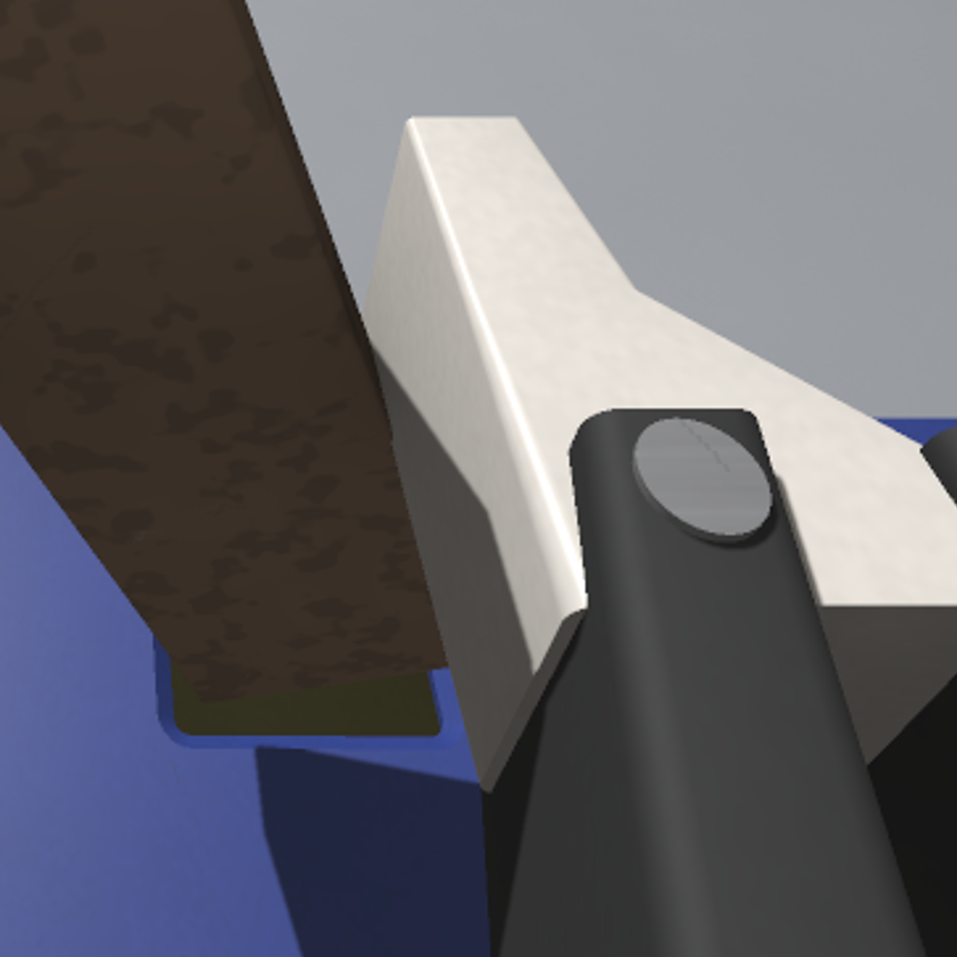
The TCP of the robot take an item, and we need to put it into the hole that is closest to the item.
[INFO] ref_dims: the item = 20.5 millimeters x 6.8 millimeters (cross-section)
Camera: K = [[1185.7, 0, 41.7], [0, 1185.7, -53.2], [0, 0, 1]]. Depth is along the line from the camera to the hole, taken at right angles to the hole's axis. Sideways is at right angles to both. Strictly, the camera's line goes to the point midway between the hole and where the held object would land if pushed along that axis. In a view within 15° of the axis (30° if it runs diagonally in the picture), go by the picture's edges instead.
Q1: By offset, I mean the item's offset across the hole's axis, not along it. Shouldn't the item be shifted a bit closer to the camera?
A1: No
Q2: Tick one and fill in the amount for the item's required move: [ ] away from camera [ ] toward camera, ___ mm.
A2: Away from camera, 2.6 mm
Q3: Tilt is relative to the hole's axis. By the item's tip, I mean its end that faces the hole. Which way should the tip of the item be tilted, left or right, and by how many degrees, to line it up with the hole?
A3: Left, 17.8 degrees
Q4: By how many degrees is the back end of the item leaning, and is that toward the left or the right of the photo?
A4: 17.8°, toward the left.
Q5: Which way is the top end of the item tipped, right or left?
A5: It's tipped left.
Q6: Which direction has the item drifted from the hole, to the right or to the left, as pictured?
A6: It has drifted to the right.
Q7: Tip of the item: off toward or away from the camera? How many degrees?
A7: Away, 9.2°
